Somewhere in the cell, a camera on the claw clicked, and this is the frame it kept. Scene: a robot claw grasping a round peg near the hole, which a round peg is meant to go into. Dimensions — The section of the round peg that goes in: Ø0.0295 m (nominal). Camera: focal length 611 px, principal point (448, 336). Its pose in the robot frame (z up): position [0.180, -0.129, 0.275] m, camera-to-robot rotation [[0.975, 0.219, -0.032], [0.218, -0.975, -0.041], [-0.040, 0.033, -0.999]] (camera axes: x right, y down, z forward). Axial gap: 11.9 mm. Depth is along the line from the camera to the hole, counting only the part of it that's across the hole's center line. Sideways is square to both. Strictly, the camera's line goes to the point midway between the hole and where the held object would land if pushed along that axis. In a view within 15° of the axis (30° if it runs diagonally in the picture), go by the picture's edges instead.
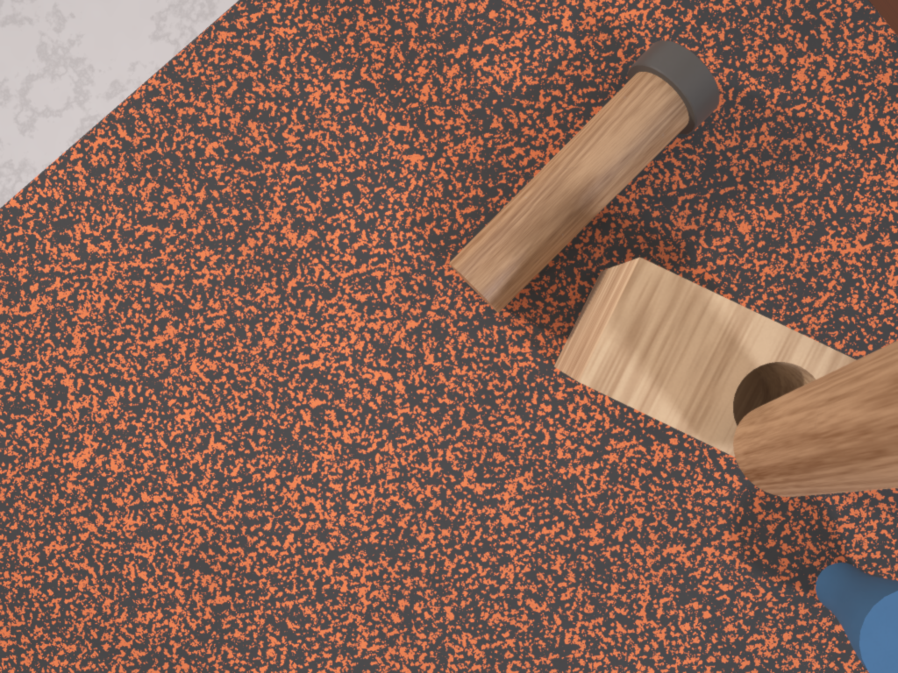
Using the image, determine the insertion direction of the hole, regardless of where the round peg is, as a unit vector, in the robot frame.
[0.00, 0.00, -1.00]
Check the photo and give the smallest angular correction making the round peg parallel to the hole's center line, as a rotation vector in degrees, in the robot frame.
[17, 9, 0]
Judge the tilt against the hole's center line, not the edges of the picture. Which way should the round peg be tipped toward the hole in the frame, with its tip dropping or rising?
rising
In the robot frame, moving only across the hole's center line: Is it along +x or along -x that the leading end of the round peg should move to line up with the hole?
+x
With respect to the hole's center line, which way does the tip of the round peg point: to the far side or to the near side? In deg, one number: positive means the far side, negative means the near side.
11
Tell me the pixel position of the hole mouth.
(778, 406)
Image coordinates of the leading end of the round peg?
(781, 449)
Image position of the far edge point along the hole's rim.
(822, 422)
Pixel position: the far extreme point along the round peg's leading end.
(830, 465)
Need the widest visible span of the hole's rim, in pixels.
92
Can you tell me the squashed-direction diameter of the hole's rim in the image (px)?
89
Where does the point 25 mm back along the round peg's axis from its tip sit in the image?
(817, 440)
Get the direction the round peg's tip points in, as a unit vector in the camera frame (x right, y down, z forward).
[0.12, 0.29, 0.95]
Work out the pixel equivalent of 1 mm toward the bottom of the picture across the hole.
2.9
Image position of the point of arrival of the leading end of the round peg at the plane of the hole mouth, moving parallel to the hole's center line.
(764, 442)
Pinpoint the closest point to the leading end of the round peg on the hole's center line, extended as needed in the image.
(797, 412)
